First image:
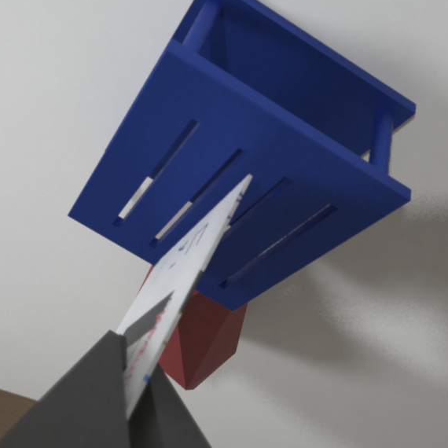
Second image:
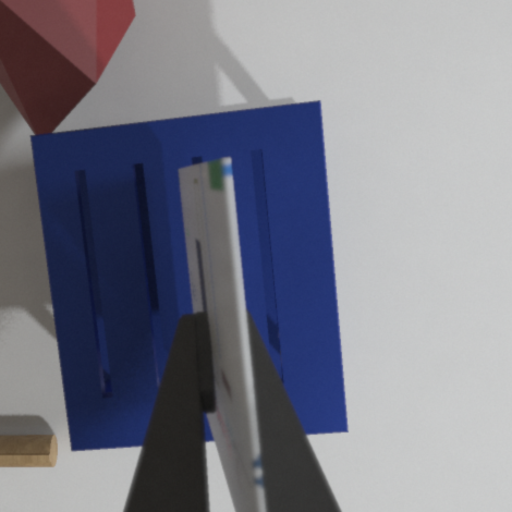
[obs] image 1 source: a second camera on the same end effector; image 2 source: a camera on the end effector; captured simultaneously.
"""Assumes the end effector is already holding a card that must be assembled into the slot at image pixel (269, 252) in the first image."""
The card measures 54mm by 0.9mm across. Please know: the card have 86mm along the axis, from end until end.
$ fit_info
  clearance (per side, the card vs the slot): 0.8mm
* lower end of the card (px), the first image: (197, 225)
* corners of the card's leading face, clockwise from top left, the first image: (158, 261), (246, 176), (249, 178), (160, 263)
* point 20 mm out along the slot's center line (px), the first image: (255, 308)
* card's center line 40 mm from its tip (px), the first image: (134, 338)
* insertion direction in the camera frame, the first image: [0.36, -0.73, 0.58]
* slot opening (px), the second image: (94, 286)
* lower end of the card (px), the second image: (192, 287)
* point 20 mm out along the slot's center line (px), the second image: (77, 301)
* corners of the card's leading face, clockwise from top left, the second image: (178, 175), (182, 175), (206, 395), (202, 396)
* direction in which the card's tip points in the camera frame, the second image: [-0.02, -0.11, 0.99]
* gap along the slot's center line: 6.5 mm
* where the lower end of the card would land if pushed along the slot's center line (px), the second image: (193, 282)
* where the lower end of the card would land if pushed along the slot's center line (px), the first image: (203, 209)

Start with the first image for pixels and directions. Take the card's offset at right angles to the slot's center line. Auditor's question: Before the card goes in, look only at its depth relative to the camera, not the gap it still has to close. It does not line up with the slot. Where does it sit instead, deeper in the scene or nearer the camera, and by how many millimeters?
Nearer the camera, 10.3 mm

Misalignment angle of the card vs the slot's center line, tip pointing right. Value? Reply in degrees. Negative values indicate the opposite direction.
7

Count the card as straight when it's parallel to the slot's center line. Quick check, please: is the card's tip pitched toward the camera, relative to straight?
No

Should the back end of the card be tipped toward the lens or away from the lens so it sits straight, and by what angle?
Away from the lens, 2°

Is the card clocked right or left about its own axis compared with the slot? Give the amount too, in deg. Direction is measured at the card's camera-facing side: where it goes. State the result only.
0 degrees
